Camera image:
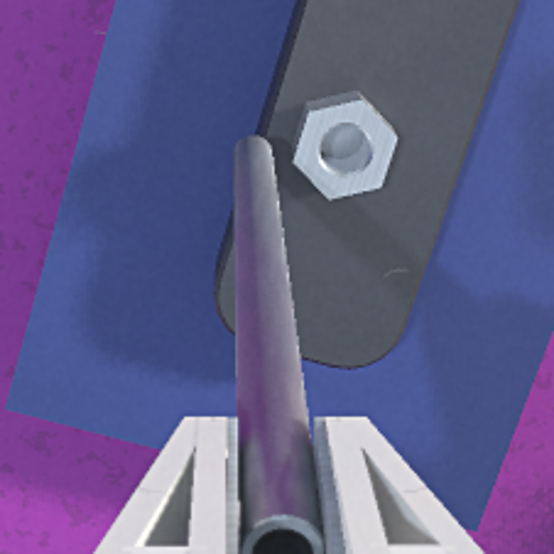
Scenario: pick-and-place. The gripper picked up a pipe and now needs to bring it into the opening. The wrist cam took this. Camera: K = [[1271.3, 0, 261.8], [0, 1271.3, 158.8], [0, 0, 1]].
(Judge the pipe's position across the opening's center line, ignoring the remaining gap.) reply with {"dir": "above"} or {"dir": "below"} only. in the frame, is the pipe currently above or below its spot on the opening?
{"dir": "above"}
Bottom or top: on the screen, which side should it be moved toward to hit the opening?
bottom
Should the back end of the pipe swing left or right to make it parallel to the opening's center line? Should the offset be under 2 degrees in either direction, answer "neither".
neither
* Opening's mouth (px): [345, 150]
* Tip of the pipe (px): [252, 154]
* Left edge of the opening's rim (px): [320, 150]
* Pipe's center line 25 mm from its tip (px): [255, 193]
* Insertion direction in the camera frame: [-0.02, -0.25, 0.97]
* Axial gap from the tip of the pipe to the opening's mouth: 8.4 mm
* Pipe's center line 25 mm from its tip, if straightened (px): [255, 194]
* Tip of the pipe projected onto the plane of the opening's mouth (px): [251, 142]
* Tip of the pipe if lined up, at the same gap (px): [349, 162]
